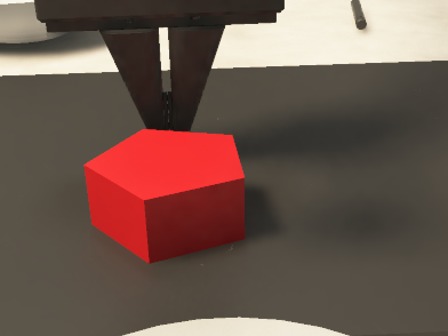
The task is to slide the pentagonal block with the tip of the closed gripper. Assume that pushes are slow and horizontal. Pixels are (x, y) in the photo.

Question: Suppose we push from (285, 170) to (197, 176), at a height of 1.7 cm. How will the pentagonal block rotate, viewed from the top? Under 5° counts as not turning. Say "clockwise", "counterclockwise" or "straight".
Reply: counterclockwise
